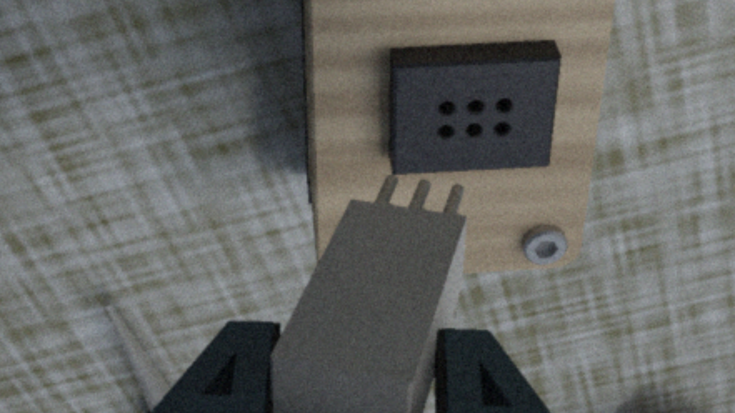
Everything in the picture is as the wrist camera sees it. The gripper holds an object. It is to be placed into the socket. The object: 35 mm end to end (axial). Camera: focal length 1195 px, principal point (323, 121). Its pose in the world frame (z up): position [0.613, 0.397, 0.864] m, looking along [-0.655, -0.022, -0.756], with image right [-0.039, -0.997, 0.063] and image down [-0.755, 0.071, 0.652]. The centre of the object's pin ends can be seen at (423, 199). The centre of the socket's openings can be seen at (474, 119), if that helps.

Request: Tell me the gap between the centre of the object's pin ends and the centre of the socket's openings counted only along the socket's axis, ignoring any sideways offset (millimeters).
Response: 21

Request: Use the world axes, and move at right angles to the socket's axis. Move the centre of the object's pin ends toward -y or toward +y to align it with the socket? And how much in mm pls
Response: 9 mm -y

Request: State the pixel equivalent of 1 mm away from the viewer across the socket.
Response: 6.6

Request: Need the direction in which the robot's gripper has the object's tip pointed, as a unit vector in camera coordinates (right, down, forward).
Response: [0.27, -0.42, 0.87]

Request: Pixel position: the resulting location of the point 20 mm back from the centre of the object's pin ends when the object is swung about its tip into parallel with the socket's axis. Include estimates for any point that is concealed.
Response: (452, 336)

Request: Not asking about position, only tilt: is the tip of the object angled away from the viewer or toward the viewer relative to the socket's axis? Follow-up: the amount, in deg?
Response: 14 deg away

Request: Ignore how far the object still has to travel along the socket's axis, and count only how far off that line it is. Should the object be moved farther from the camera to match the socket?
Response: Yes

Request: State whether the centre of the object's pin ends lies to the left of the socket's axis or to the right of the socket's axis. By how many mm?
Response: 8 mm left

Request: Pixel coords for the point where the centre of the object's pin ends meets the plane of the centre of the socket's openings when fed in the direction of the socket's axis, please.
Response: (400, 89)

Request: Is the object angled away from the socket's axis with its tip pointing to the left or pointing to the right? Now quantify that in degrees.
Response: 16 deg right

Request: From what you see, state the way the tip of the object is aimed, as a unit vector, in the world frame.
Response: [-0.26, -0.31, -0.91]

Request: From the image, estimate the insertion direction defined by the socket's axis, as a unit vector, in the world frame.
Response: [-0.10, 0.00, -0.99]

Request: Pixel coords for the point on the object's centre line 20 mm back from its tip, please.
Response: (381, 305)

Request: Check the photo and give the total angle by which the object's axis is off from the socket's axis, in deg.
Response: 21
